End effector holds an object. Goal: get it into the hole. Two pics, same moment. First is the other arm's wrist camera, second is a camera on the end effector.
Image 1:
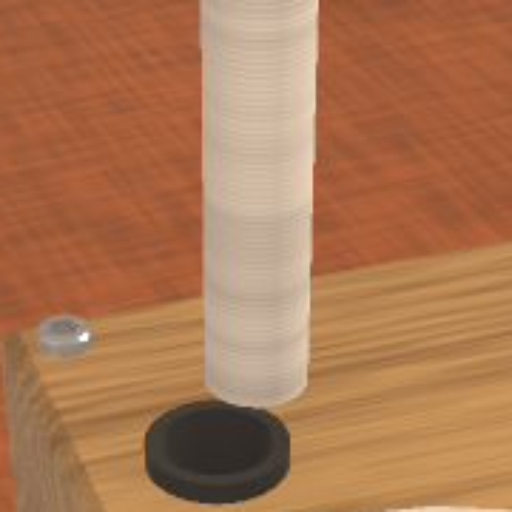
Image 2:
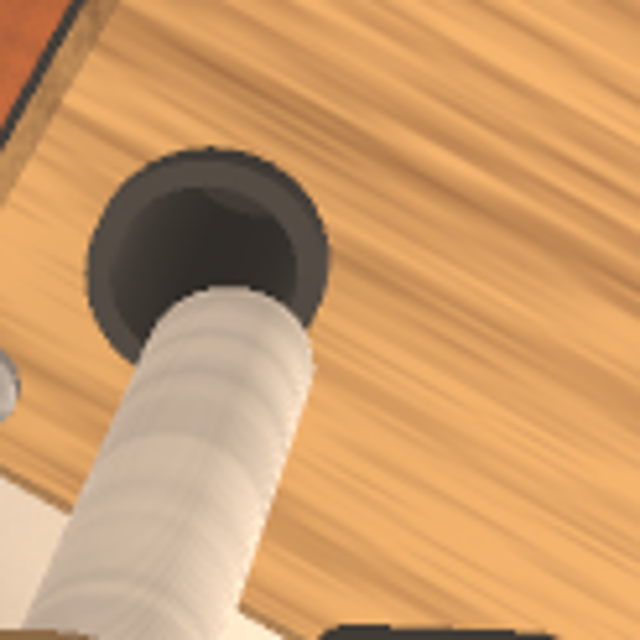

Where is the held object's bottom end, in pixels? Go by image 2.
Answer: [228, 366]
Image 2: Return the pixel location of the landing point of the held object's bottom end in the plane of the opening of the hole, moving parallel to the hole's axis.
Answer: [246, 320]
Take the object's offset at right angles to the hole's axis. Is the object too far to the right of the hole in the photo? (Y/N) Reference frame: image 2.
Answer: Y
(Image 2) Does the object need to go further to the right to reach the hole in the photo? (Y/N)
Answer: N
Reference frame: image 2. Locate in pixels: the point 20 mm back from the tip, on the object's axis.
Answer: [166, 526]
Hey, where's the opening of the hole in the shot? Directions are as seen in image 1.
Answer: [217, 441]
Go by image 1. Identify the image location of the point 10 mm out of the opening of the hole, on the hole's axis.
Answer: [215, 348]
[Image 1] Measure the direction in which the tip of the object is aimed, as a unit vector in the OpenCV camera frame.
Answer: [-0.02, 0.72, 0.69]
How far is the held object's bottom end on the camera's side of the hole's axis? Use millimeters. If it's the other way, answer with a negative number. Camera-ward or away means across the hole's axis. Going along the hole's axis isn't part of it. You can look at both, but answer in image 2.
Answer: -1.6
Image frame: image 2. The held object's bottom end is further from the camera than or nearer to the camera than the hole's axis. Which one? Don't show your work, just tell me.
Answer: further
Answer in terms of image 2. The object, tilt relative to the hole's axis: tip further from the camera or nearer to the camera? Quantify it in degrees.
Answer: 1° nearer
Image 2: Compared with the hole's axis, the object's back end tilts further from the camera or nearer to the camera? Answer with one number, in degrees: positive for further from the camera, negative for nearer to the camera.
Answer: +1
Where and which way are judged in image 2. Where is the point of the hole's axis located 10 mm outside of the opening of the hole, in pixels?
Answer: [173, 344]
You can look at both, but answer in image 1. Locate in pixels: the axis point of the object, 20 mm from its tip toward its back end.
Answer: [257, 178]
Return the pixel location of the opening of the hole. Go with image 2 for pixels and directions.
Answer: [202, 276]
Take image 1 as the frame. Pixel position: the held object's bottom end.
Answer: [256, 377]
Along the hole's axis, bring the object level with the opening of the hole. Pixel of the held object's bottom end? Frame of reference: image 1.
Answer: [256, 439]
